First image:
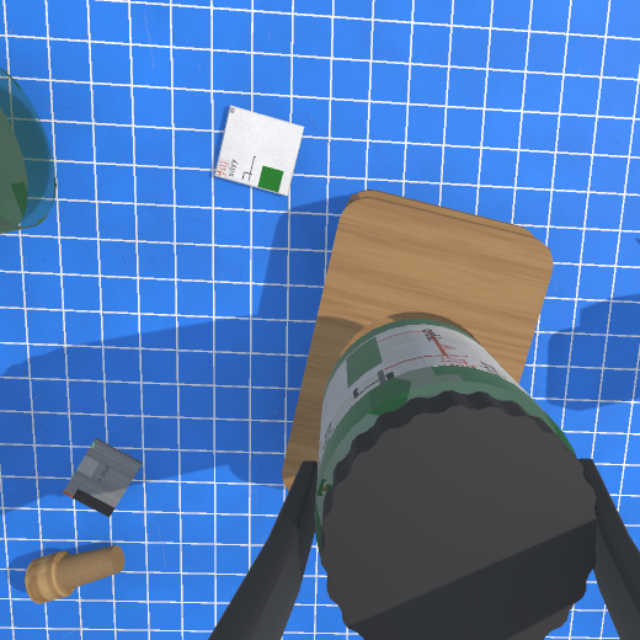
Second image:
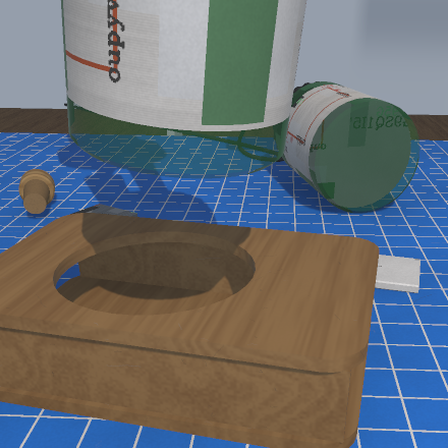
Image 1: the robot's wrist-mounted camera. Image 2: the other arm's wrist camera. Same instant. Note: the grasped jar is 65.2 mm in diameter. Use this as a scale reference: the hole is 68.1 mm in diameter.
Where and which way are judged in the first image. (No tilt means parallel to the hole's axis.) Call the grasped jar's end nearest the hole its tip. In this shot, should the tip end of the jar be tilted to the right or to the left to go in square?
It should be tilted to the right.
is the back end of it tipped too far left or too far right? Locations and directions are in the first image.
right
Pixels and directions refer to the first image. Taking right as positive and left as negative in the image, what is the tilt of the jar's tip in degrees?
-5°
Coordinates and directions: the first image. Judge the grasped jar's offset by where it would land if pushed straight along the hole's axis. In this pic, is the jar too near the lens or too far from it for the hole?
Too near
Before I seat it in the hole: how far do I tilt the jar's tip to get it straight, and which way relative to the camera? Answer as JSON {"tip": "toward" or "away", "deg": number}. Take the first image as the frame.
{"tip": "toward", "deg": 6}
